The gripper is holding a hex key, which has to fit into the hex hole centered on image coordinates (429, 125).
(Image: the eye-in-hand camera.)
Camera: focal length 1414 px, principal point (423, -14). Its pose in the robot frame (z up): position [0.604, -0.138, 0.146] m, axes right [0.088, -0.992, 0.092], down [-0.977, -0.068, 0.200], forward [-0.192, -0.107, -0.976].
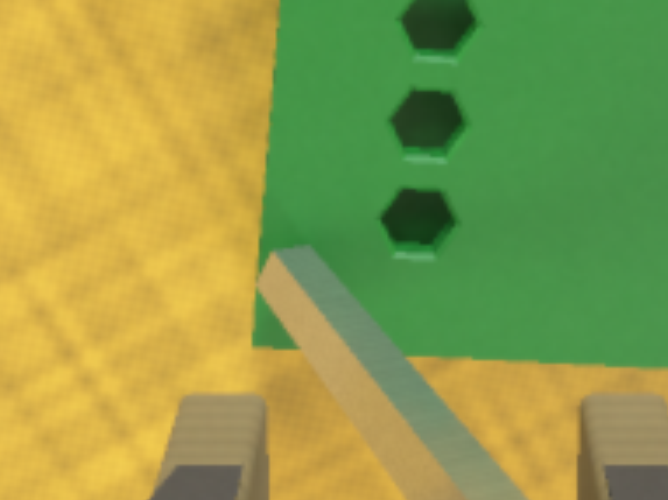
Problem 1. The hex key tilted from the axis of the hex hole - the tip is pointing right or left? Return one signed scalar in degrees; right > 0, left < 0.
-16.2
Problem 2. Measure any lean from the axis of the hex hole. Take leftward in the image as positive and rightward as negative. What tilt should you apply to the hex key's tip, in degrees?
-16.2°
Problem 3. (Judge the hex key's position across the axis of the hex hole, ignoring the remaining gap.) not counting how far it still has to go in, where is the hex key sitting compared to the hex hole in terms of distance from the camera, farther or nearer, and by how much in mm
farther, 15.7 mm
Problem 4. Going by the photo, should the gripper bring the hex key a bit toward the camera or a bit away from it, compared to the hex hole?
A bit toward the camera, 15.7 mm.
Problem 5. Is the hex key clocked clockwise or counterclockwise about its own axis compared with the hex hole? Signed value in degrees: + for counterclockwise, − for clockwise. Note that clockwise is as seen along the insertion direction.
6.5
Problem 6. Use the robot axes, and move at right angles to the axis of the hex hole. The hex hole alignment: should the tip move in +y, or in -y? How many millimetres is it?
-y, 15.3 mm
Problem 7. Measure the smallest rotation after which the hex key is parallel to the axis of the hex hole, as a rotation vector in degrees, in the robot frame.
[-16, -2, 0]
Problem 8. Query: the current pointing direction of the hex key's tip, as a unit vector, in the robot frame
[-0.04, 0.28, -0.96]
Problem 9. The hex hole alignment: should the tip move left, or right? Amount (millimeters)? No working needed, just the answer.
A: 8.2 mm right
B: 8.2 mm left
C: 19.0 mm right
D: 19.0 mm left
C
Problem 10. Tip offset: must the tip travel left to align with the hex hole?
No
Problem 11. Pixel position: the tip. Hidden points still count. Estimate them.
(290, 277)
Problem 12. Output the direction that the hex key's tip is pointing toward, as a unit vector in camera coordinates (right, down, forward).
[-0.37, -0.17, 0.91]
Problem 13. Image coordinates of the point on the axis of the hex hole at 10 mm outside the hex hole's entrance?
(437, 151)
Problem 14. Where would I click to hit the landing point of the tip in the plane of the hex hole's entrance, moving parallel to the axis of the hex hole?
(290, 269)
